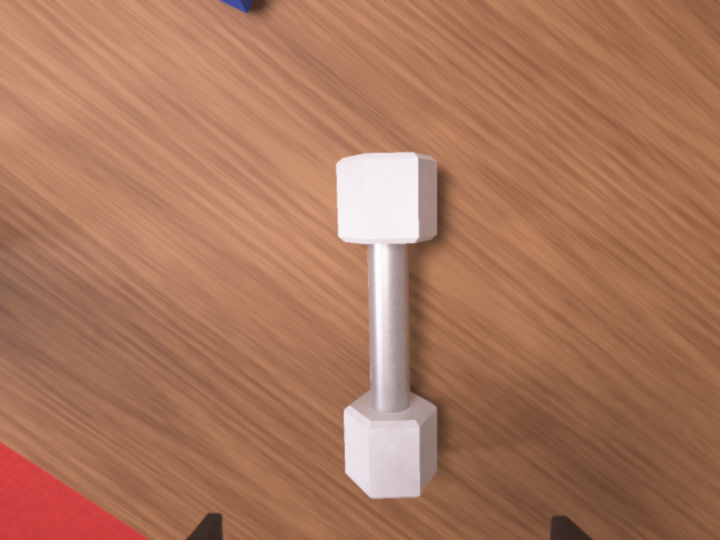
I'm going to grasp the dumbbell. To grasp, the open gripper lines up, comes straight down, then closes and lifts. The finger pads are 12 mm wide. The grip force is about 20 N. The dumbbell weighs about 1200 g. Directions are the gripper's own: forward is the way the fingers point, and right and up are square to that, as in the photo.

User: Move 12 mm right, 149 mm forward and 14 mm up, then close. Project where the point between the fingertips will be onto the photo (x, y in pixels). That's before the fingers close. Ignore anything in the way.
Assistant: (390, 329)

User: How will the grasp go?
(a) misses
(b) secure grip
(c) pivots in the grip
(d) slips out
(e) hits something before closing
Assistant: d
